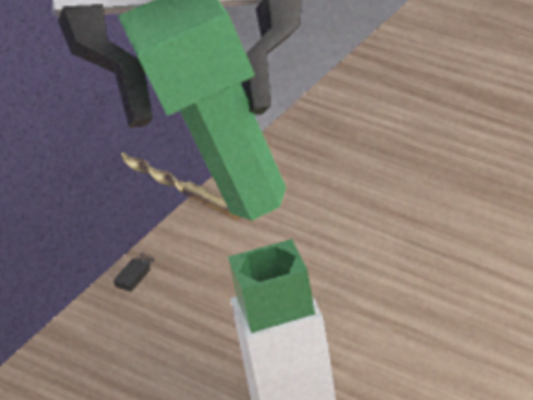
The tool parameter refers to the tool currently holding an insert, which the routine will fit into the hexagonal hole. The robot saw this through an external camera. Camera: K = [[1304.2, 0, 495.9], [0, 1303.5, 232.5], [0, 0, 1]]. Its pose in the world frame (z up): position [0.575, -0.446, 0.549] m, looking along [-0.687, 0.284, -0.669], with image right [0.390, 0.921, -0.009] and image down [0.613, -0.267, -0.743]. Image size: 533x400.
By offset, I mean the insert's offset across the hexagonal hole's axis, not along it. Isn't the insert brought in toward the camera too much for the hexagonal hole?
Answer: Yes
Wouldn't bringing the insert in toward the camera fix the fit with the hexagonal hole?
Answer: No
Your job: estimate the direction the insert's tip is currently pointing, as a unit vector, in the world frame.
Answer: [0.10, 0.20, -0.97]
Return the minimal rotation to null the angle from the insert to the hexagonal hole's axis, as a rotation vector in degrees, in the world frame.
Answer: [-12, 0, -1]
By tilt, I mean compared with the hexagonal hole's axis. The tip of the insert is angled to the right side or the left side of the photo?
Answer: It is angled to the right side.
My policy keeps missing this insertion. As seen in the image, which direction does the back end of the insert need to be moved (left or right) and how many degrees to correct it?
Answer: Right, 11 degrees
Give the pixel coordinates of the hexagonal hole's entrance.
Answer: (267, 263)
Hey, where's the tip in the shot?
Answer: (258, 200)
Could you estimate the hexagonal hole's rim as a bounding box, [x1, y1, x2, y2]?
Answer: [239, 246, 294, 280]
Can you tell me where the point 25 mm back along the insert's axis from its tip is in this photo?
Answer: (238, 157)
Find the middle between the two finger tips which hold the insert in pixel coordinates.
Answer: (200, 117)
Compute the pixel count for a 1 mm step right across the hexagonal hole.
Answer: 2.2
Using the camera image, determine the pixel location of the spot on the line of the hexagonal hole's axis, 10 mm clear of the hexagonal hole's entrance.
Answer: (264, 246)
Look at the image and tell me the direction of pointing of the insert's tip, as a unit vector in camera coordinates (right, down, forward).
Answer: [0.23, 0.73, 0.64]
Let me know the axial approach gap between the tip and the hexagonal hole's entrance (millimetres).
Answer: 43
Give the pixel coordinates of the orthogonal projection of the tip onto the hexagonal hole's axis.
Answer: (252, 188)
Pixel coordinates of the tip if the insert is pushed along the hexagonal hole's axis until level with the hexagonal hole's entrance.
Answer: (273, 276)
